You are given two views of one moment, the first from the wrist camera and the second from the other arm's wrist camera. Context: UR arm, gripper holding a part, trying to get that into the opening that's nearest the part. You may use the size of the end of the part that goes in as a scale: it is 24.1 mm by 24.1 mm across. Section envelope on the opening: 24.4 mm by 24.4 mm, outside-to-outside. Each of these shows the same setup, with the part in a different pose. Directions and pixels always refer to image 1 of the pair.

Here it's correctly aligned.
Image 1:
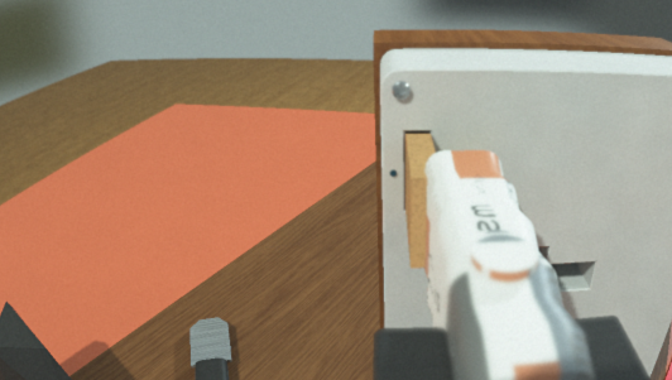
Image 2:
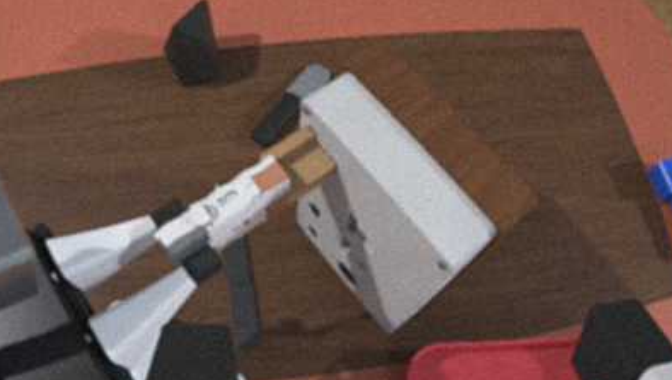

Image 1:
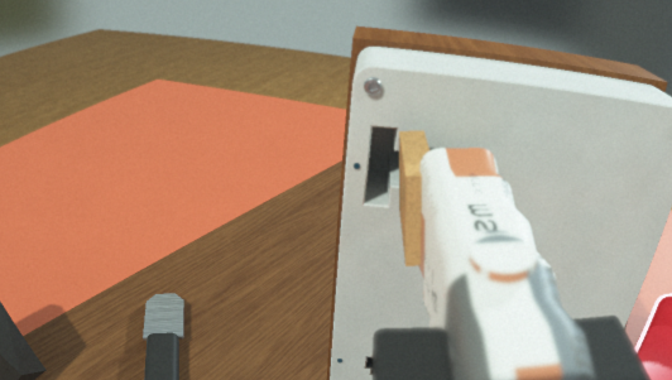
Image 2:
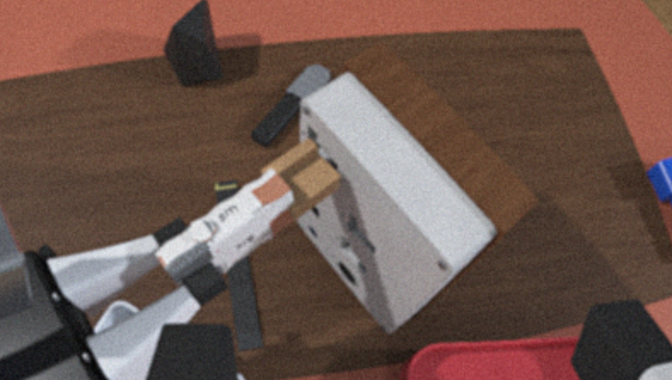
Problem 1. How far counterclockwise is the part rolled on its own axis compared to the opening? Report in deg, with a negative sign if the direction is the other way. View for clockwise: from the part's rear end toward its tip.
7

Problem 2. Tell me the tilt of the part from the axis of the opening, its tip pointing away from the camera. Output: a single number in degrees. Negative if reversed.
-1

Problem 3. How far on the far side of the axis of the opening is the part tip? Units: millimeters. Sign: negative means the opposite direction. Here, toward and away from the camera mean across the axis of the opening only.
-0.6
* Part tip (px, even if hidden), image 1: [441, 168]
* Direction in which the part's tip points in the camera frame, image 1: [-0.01, -0.43, 0.90]

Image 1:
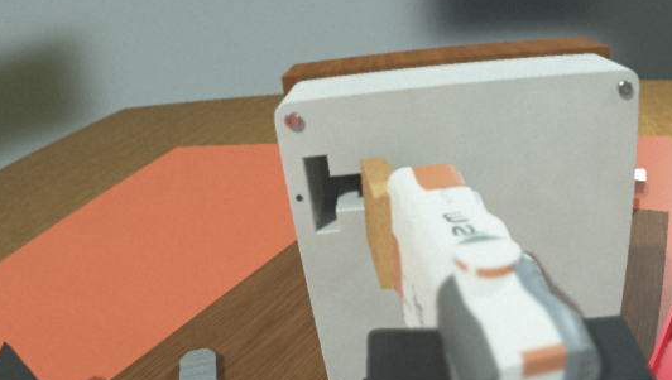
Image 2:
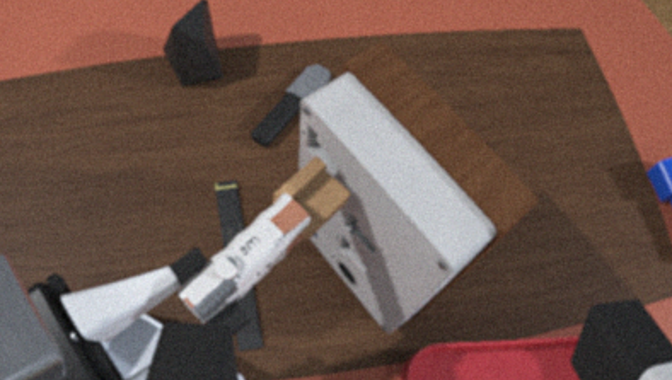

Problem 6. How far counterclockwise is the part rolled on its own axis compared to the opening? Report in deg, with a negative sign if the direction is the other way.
-3

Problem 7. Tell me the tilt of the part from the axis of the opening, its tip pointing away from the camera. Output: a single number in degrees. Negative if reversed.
2

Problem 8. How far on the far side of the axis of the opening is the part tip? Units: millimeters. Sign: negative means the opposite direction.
-3.0
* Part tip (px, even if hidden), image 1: [405, 193]
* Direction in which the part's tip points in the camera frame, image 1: [-0.14, -0.33, 0.93]
